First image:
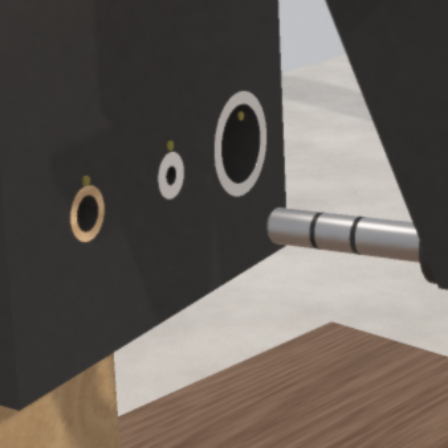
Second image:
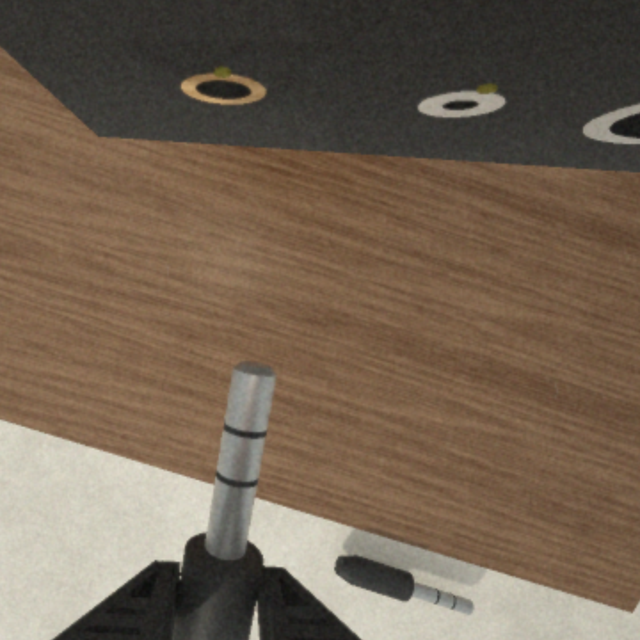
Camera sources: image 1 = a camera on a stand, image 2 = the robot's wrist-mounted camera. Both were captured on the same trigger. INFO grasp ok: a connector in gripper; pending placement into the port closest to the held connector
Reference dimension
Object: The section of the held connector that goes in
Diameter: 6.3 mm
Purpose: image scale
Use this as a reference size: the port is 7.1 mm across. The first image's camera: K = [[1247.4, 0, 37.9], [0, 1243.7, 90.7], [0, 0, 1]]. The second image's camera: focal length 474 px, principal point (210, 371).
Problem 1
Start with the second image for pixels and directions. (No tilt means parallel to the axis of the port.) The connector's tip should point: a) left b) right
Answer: a
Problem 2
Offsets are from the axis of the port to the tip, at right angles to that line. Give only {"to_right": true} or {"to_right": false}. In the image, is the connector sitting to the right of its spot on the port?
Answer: {"to_right": true}
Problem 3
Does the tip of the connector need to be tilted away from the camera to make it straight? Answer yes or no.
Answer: no
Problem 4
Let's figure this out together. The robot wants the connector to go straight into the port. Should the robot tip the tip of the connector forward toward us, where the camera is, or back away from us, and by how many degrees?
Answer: Forward toward us, 2 degrees.
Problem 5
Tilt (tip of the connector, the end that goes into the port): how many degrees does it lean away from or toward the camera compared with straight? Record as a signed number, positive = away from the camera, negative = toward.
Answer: 2°
